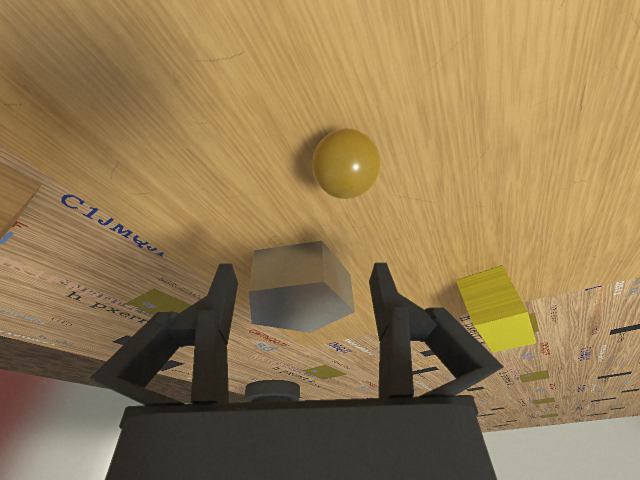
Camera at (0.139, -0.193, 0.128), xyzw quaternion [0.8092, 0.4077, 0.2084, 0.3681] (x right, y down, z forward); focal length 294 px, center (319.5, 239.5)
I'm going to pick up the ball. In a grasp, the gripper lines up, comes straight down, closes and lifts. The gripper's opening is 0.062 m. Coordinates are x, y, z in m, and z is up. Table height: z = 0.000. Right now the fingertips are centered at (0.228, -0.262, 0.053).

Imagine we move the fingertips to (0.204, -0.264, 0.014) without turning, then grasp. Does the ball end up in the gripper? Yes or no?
No

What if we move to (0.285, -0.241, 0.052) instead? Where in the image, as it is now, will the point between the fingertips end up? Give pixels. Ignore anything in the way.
(398, 302)

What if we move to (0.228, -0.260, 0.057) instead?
(307, 279)
